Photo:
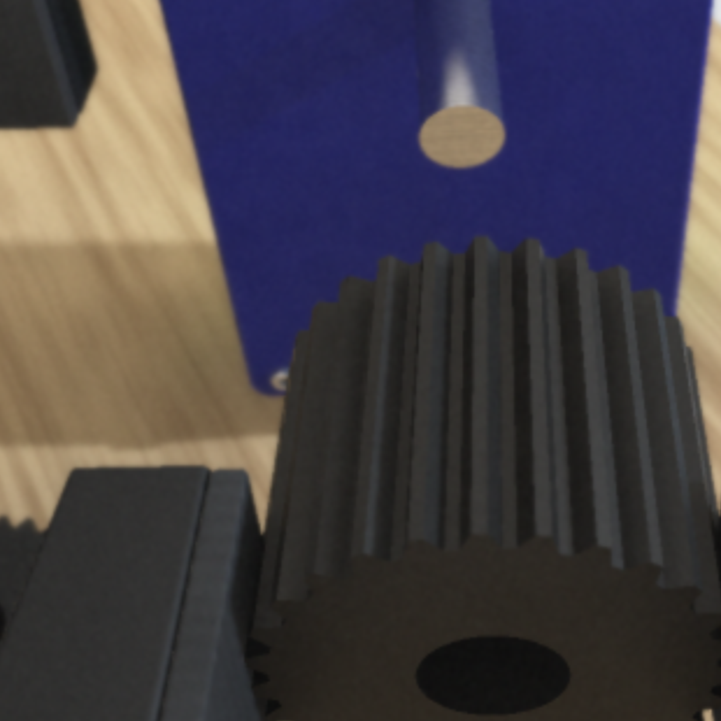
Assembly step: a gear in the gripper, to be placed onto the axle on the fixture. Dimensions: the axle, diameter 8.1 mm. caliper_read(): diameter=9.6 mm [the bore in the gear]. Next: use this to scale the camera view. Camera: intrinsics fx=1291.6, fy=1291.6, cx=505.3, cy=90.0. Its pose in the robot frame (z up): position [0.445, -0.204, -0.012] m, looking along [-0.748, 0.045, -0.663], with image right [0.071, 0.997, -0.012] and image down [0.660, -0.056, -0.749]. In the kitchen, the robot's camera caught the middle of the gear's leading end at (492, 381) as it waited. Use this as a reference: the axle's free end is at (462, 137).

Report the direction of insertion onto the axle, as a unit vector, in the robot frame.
[-1.00, -0.01, 0.00]

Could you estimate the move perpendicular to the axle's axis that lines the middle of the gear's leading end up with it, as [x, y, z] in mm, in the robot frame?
[0.0, -0.7, -4.0]

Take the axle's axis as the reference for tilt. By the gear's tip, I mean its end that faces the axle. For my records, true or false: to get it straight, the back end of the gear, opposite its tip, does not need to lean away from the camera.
False

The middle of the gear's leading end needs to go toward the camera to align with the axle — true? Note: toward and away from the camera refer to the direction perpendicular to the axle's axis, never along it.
no

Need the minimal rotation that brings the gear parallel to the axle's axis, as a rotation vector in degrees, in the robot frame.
[0, 4, 4]
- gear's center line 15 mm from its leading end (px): (492, 559)
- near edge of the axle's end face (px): (459, 105)
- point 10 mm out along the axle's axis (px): (468, 213)
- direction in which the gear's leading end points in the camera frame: [-0.01, -0.61, 0.79]
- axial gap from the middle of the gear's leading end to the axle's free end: 31 mm
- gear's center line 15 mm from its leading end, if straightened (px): (508, 566)
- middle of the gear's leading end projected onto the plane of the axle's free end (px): (468, 105)
